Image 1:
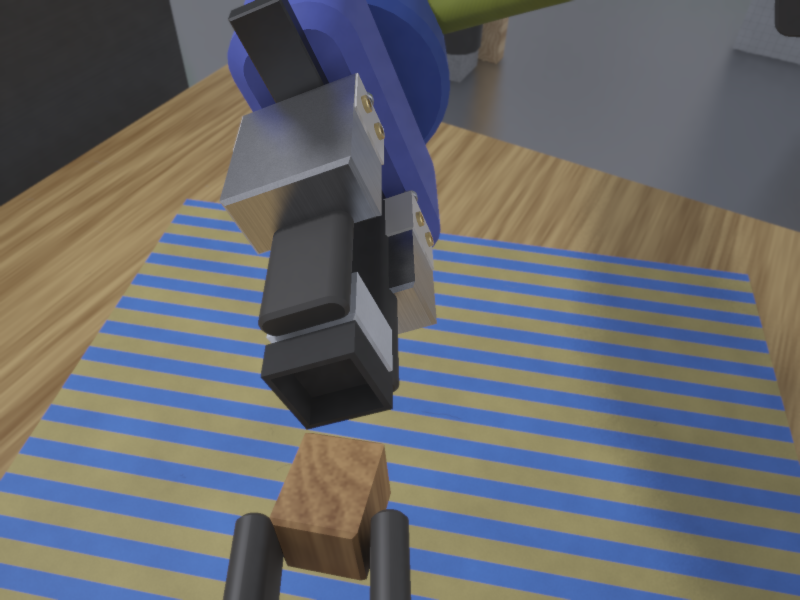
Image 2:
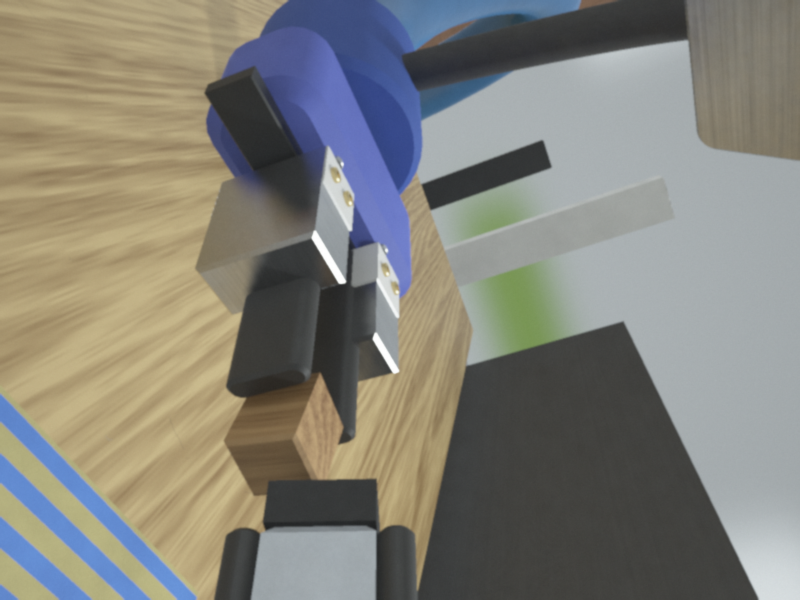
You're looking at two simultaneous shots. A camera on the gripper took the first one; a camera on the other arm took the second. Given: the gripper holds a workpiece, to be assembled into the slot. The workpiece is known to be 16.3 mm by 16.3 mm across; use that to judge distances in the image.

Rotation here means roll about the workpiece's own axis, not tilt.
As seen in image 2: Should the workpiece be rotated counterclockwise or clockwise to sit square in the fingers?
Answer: counterclockwise
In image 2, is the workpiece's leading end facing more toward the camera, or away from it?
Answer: toward
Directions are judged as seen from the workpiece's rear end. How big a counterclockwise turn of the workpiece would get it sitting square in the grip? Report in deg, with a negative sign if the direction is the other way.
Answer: -3
